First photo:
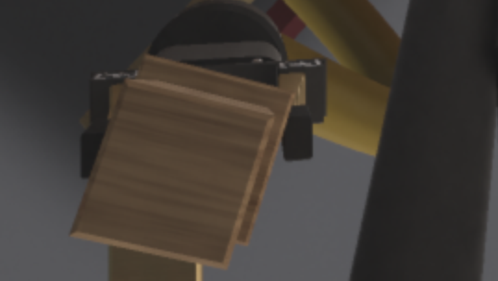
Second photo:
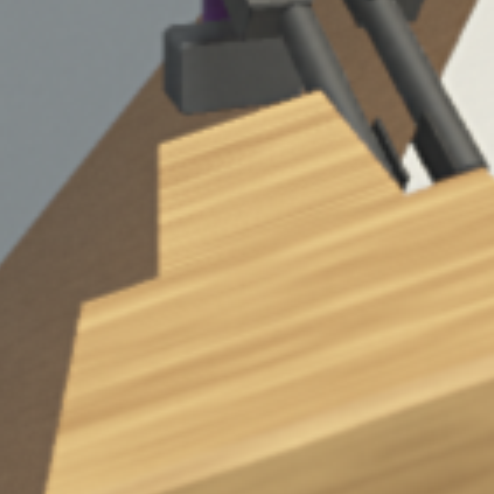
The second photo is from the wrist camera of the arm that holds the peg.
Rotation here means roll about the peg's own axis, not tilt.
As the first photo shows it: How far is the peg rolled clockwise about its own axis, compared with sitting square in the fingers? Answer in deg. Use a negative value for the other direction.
18.1
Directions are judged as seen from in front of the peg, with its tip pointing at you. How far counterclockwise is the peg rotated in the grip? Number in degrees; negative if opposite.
-18.1
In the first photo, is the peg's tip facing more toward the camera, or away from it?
toward
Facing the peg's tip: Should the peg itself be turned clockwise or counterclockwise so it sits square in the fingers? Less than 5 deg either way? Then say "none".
counterclockwise
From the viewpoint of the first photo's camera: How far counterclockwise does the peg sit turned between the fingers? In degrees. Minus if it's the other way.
-18.1
